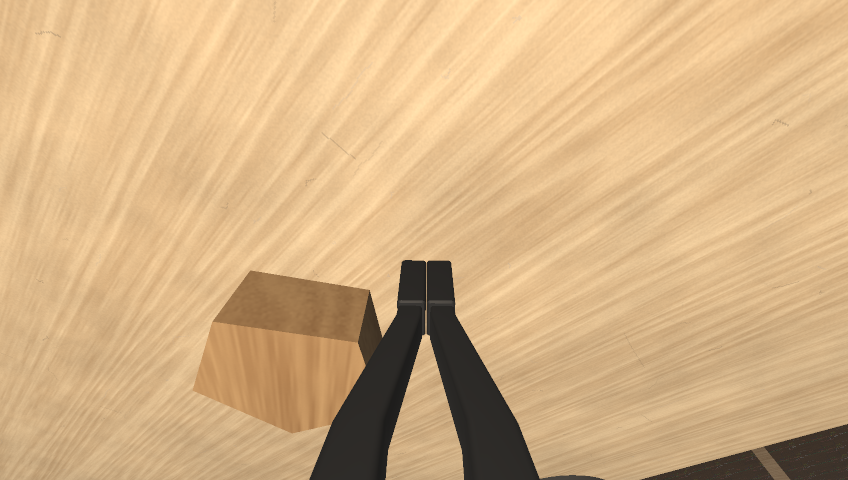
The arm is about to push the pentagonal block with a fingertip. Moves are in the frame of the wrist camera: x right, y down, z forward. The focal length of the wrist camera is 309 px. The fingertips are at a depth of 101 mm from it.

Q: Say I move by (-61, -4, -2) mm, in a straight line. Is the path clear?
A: Yes

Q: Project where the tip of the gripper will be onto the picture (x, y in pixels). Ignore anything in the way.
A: (236, 265)
